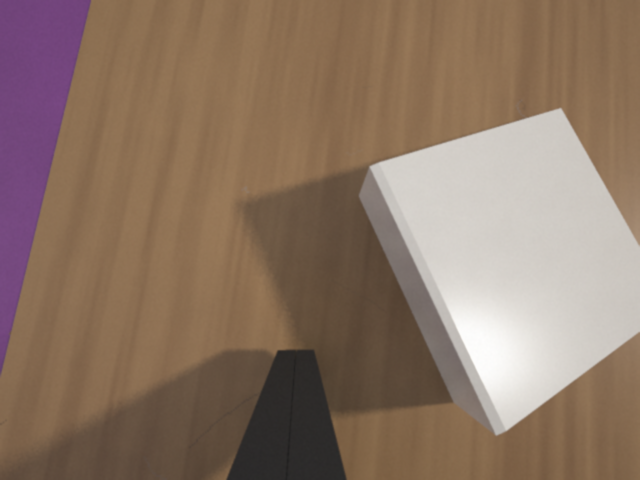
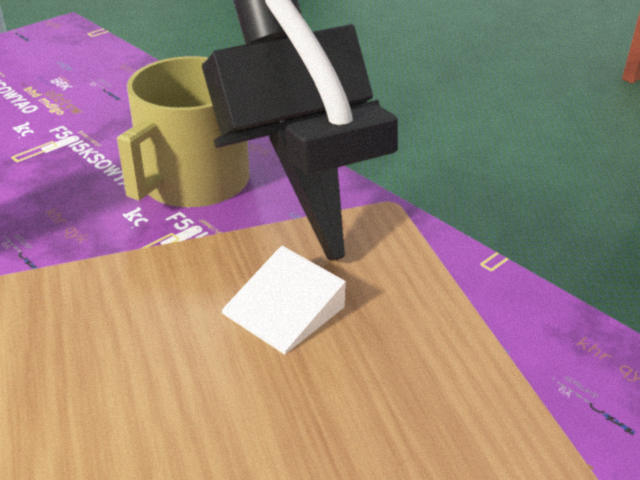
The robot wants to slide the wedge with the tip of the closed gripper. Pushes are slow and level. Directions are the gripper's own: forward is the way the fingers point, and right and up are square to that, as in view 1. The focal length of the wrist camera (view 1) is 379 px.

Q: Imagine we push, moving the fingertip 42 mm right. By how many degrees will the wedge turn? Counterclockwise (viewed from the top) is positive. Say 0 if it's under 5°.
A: 21
